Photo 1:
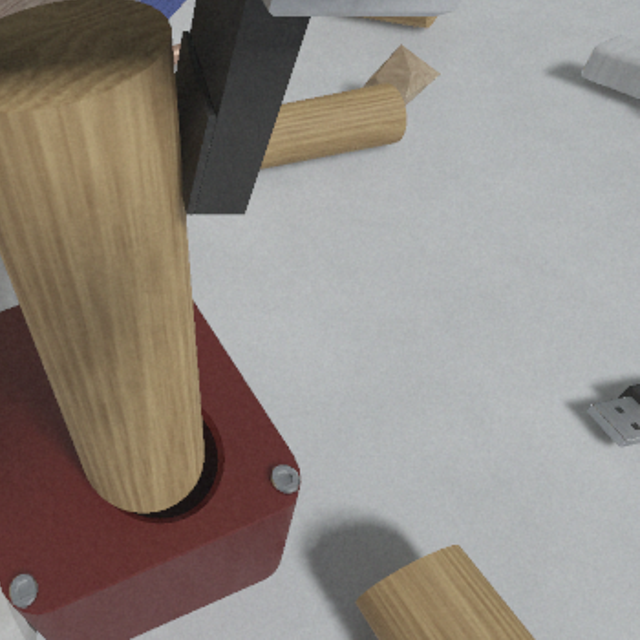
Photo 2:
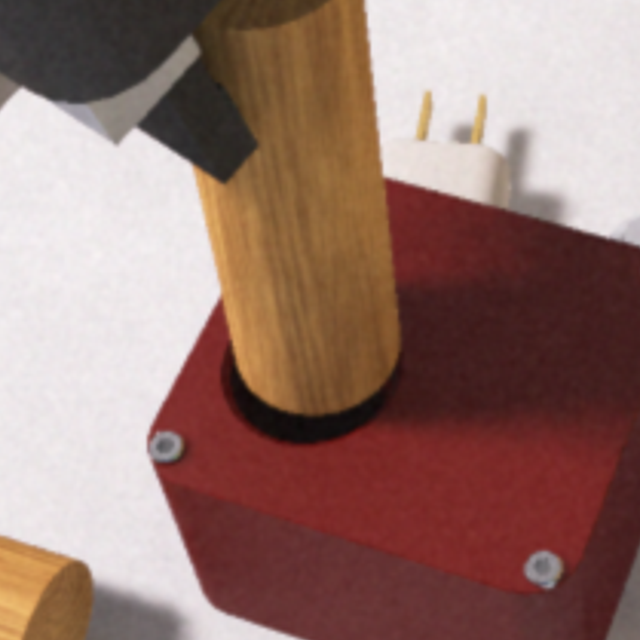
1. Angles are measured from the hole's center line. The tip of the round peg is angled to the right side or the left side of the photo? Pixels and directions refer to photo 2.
It is angled to the left side.
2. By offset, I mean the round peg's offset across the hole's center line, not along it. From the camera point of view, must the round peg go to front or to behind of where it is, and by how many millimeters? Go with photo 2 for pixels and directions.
To front, 2.5 mm
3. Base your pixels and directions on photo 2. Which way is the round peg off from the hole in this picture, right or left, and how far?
Right, 2.1 mm
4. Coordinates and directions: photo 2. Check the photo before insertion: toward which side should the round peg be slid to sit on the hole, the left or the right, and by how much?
The left, 2.1 mm
